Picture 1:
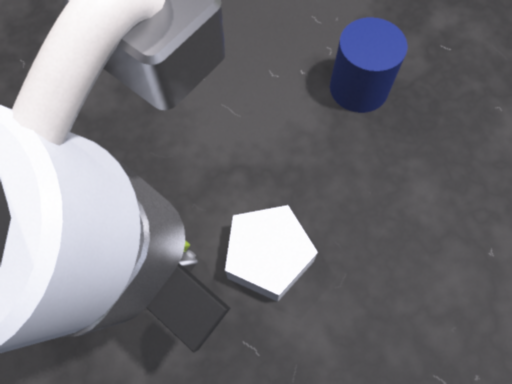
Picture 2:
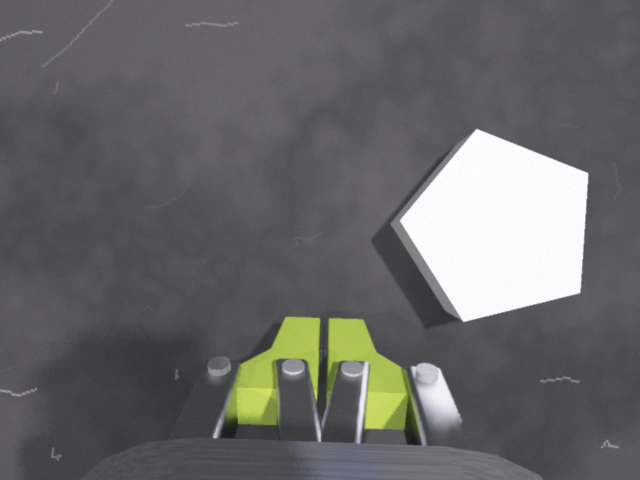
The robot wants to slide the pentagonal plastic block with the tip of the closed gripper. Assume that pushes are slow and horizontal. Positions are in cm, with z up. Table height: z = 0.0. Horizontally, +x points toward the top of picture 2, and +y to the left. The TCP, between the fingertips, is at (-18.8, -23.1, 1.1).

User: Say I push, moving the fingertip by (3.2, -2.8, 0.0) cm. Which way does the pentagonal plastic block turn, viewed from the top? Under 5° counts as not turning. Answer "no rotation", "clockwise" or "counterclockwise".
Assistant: clockwise
